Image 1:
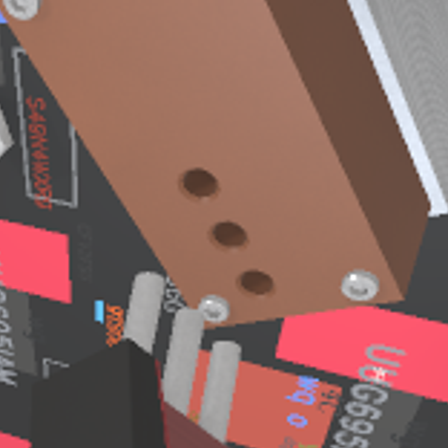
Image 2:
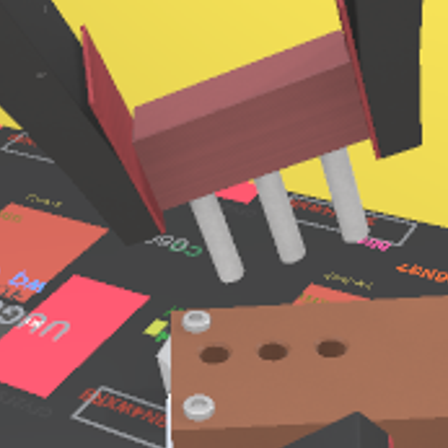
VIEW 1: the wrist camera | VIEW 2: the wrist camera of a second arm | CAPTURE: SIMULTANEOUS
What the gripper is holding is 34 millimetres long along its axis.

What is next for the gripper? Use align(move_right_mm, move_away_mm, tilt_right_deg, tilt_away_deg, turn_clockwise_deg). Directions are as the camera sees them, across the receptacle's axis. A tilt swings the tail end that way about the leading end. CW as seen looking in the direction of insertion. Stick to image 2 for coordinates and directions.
align(-3.7, 2.2, 17, 1, 0)

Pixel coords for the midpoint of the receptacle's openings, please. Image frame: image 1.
[228, 237]

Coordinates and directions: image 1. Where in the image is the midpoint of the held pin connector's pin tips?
[190, 315]

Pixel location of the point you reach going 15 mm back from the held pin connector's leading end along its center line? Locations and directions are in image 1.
[174, 399]

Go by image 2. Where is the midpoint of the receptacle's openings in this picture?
[272, 349]

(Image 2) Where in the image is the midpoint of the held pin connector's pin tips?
[293, 255]

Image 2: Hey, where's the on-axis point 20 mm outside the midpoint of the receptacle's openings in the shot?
[273, 264]

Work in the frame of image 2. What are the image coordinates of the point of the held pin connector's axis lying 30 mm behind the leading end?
[243, 107]

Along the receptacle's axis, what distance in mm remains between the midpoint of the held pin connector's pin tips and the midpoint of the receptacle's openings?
23 mm

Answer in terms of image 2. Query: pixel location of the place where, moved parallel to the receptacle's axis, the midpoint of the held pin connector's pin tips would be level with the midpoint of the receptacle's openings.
[291, 355]

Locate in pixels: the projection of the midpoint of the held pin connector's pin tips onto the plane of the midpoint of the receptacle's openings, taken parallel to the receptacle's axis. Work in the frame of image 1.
[232, 219]

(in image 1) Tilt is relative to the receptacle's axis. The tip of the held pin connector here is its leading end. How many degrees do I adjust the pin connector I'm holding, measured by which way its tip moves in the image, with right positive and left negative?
11.4°

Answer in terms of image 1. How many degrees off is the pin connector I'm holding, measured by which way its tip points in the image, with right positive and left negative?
-11.4°
